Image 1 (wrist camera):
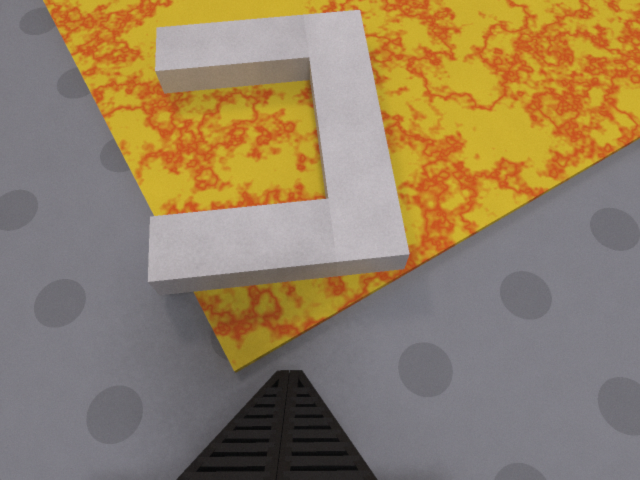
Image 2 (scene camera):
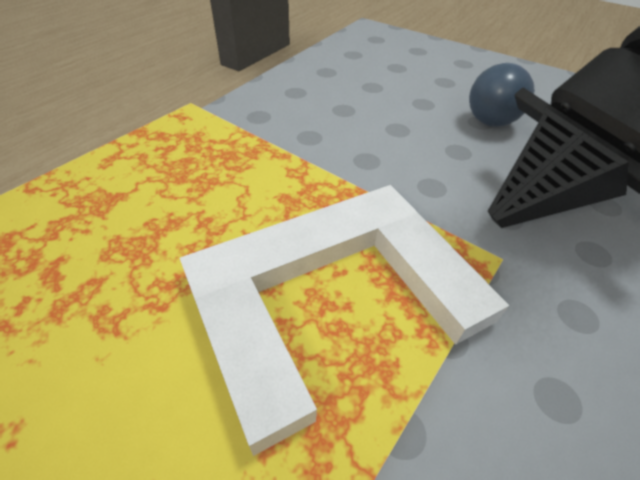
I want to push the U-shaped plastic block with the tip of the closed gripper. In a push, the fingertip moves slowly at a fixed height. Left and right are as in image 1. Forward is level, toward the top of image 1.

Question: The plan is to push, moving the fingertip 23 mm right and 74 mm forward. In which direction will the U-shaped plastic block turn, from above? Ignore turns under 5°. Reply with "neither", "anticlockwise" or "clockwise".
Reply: anticlockwise

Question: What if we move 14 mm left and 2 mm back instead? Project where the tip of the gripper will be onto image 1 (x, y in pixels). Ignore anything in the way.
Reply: (243, 392)

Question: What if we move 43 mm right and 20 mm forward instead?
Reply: (430, 318)
